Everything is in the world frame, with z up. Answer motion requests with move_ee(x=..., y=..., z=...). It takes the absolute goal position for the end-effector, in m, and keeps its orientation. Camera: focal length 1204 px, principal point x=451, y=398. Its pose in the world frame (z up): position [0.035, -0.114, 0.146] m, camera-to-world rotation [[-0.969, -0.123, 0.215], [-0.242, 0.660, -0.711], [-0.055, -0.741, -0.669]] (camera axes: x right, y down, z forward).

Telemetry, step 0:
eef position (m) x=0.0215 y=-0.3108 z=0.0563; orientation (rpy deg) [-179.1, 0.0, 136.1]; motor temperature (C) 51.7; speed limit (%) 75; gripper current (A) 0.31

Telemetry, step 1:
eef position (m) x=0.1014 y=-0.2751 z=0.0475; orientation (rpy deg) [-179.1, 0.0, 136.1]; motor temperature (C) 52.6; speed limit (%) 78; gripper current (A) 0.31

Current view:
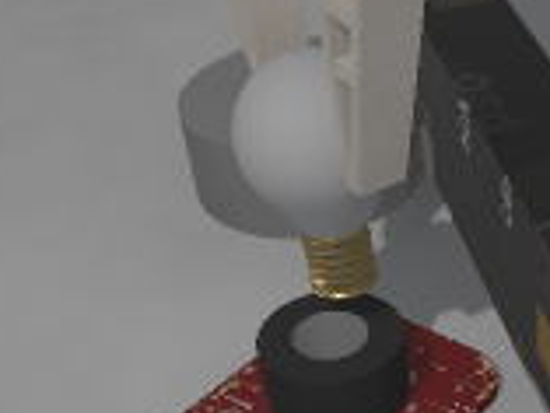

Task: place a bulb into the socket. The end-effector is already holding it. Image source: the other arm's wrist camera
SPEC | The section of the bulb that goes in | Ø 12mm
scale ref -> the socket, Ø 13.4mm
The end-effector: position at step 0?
x=0.0215 y=-0.3108 z=0.0563

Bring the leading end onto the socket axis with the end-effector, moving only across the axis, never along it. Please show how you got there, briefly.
Now at x=0.1014 y=-0.2751 z=0.0475
Move by x=0.0015 y=0.0062 z=0.0000
x: 0.1014 + 0.0015 = 0.1029
y: -0.2751 + 0.0062 = -0.2689
z: 0.0475 + 0.0000 = 0.0475
So: move_ee(x=0.1029, y=-0.2689, z=0.0475)

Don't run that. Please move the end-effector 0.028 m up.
move_ee(x=0.1014, y=-0.2751, z=0.0755)
